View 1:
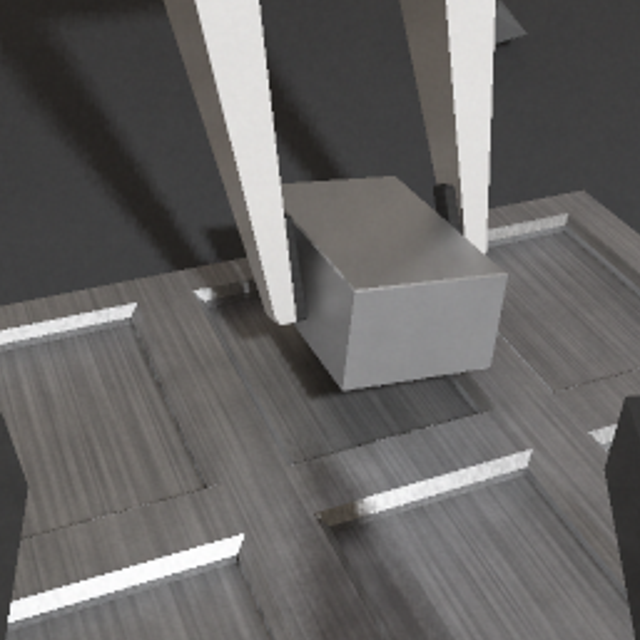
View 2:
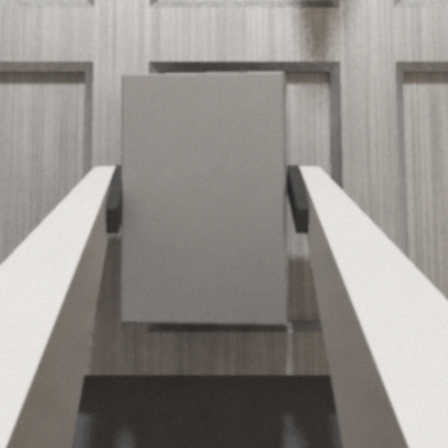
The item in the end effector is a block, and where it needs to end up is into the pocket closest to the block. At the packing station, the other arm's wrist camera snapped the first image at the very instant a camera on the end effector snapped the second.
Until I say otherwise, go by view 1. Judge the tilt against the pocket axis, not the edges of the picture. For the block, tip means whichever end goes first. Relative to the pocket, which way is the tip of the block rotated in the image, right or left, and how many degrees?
Left, 4 degrees

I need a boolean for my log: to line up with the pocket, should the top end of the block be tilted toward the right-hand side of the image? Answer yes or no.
no

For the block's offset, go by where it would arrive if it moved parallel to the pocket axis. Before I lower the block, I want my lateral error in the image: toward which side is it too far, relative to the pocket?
The right.

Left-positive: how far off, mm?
-6.0 mm

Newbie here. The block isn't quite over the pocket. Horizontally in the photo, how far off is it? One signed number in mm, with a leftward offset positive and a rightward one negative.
-6.0 mm

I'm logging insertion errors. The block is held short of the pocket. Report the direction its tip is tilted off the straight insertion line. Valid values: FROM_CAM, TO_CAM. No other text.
TO_CAM

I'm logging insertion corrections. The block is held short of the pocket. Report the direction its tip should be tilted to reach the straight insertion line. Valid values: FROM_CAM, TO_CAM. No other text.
FROM_CAM

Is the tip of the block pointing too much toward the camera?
Yes

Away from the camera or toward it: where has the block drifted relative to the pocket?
Away from it

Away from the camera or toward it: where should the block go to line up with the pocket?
Toward it

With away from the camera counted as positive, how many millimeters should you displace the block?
-3.0 mm
